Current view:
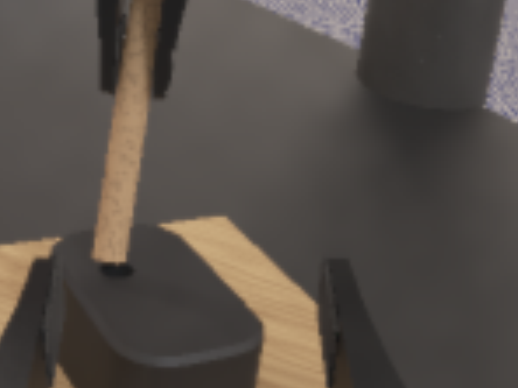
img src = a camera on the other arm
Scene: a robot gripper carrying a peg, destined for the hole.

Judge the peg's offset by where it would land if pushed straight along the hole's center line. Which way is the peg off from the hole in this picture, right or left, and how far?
Left, 1.8 mm
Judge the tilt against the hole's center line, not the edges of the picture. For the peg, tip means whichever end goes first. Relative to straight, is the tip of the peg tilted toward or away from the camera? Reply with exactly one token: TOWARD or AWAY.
TOWARD
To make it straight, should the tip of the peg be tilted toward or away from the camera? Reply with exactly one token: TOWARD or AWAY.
AWAY
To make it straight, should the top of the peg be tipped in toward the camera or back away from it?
It should be tipped 18.1 degrees in toward the camera.
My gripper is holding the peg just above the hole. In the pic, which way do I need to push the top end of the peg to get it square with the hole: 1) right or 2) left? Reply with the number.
2
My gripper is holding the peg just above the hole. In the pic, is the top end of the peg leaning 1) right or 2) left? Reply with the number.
1
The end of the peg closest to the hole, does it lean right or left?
It leans left.
